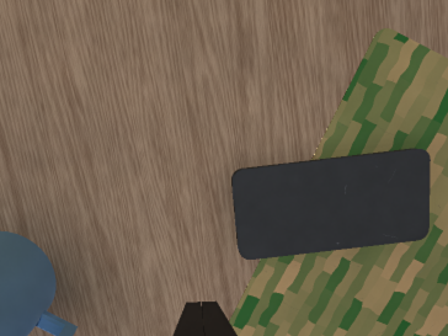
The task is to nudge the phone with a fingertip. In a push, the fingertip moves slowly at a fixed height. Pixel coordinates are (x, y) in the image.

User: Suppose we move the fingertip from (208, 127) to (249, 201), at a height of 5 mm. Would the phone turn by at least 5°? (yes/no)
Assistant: yes
